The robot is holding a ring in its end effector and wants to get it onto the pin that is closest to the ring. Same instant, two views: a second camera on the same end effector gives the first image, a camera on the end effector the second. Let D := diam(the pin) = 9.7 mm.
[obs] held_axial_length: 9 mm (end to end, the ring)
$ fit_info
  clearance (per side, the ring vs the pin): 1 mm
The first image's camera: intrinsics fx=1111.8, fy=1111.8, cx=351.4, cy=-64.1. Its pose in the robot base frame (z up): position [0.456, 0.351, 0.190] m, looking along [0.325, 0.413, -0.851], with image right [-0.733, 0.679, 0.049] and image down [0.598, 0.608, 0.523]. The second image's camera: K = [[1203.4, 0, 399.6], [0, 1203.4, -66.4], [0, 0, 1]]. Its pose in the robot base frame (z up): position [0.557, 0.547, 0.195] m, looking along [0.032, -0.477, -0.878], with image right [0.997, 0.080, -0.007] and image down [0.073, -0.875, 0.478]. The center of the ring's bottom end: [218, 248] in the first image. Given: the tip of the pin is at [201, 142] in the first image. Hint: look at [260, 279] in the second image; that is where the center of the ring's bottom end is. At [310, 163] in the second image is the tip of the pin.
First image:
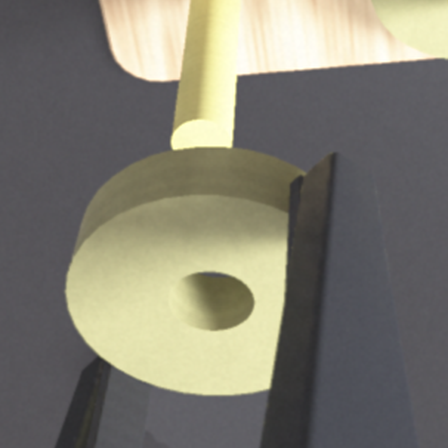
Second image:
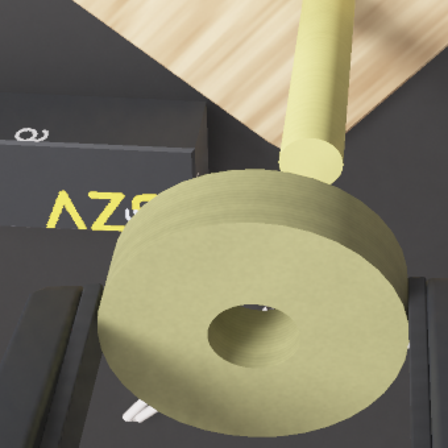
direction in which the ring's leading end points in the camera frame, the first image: [-0.01, -0.51, 0.86]
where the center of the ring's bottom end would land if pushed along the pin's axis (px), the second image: [279, 156]

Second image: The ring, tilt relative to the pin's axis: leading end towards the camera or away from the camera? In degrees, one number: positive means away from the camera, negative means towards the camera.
-2.1
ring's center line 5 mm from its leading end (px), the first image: [214, 276]
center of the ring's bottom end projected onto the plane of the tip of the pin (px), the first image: [226, 129]

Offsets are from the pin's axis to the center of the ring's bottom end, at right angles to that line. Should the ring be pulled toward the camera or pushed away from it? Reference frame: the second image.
pushed

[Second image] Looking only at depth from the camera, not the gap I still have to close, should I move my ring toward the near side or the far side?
Toward the far side.

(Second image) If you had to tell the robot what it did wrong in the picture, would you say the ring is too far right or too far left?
I'd say it's too far left.

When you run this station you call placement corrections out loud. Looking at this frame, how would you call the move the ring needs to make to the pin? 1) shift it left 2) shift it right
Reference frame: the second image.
2
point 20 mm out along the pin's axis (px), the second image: [300, 258]
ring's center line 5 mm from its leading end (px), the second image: [257, 309]
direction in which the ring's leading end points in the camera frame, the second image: [-0.01, -0.51, 0.86]
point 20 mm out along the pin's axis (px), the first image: [192, 235]
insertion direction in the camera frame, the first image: [-0.05, -0.52, 0.85]
